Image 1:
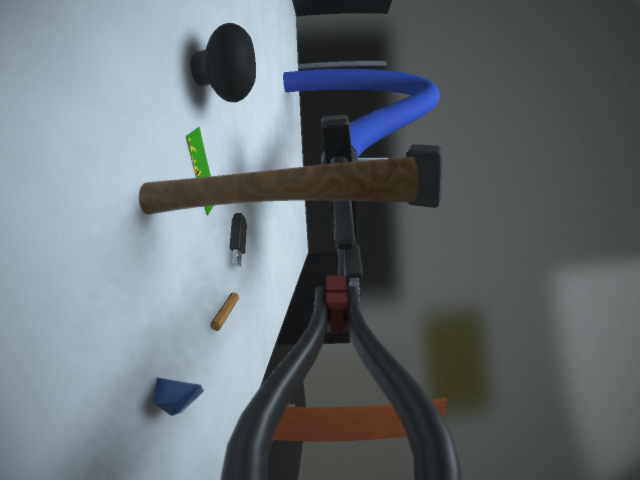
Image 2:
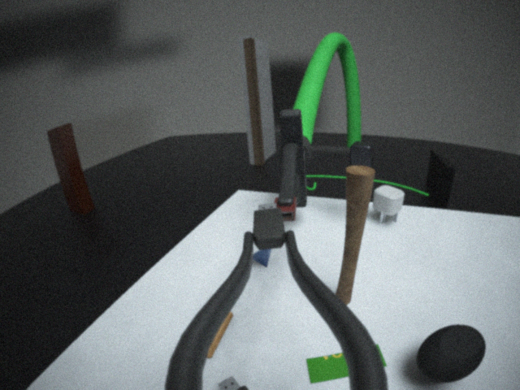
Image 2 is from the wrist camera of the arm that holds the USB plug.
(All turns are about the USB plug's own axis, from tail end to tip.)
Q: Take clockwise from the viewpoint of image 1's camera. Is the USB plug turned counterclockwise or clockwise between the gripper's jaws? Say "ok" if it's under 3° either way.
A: clockwise
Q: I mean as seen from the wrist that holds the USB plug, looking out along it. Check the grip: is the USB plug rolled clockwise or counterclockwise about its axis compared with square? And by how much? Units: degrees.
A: 5.2° counterclockwise
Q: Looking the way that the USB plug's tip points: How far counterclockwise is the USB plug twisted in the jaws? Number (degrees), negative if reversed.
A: 5.2
